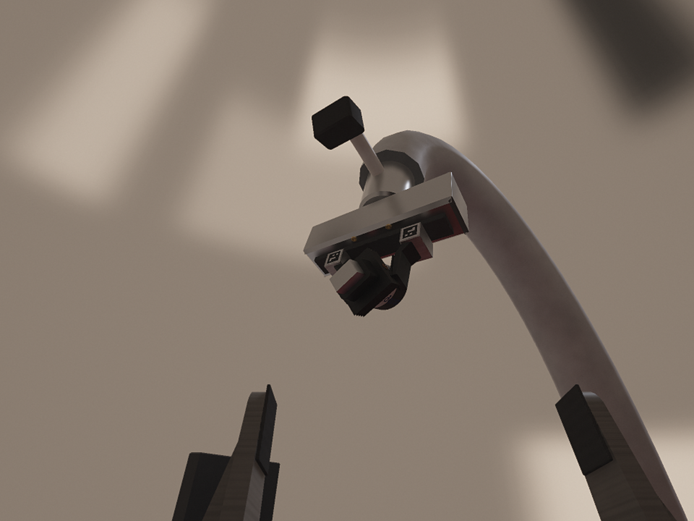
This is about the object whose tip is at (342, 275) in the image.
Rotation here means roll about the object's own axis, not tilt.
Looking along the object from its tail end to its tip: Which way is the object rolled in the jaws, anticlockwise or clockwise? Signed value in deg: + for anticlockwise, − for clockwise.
-26
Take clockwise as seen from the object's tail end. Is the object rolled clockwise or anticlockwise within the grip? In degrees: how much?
Clockwise, 26°
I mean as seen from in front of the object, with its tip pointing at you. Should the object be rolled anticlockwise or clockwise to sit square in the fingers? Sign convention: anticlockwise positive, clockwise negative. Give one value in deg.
-26
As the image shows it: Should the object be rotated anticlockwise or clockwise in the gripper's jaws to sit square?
Clockwise
